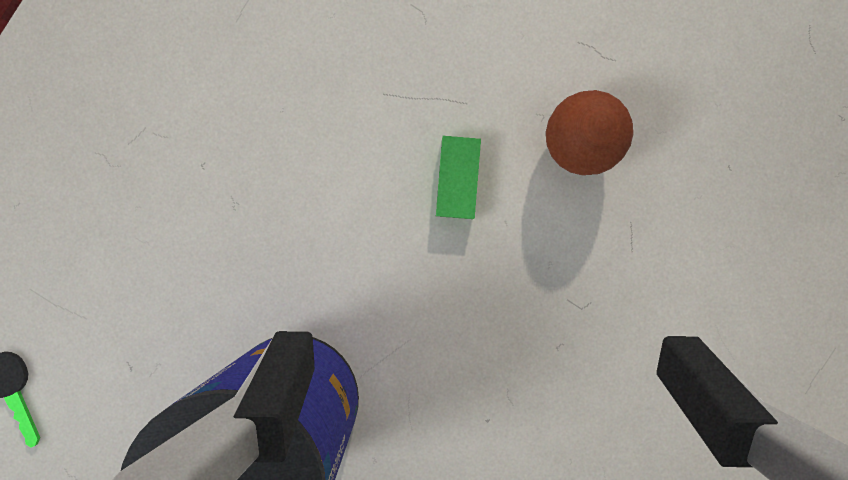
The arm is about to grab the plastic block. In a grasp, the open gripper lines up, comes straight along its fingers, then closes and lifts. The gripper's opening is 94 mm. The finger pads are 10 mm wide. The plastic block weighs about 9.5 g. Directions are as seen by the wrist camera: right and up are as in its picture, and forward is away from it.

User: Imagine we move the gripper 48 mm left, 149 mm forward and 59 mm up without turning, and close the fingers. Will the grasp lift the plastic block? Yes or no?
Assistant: No
